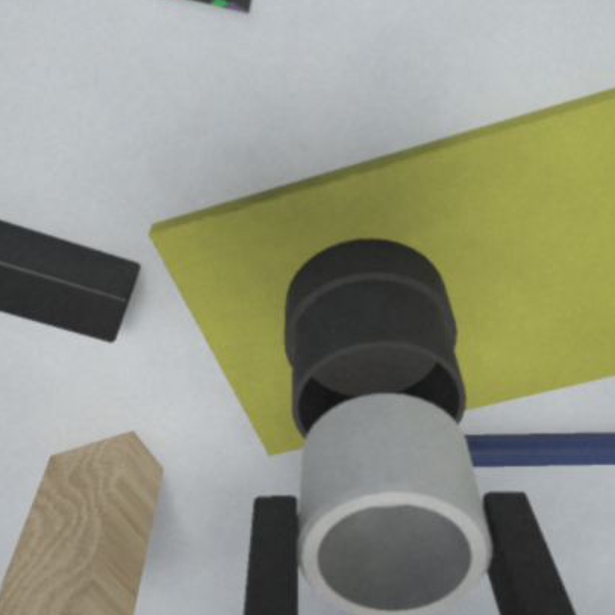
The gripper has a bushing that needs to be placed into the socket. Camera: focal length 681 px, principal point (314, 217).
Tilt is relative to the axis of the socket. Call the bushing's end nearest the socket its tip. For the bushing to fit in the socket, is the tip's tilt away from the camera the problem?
Yes
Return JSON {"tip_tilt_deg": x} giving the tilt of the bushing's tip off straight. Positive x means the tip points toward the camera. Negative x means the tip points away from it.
{"tip_tilt_deg": -7}
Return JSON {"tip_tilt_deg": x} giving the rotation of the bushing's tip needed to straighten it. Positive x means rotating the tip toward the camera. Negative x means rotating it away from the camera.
{"tip_tilt_deg": 7}
